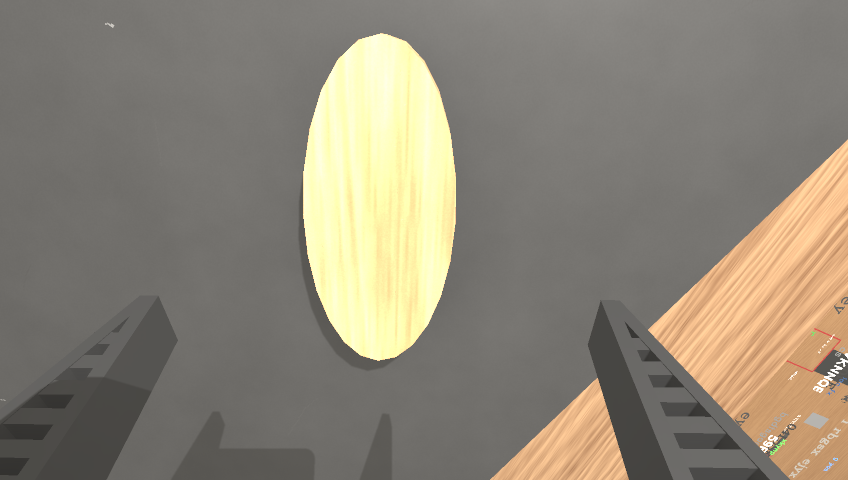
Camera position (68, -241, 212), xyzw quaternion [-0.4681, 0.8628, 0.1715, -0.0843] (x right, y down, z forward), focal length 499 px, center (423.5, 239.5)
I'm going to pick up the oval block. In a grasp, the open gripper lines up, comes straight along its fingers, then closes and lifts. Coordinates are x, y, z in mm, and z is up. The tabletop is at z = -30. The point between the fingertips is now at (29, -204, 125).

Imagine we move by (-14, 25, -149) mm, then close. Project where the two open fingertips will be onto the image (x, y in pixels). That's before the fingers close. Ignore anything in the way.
(297, 207) and (469, 208)

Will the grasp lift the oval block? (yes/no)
yes
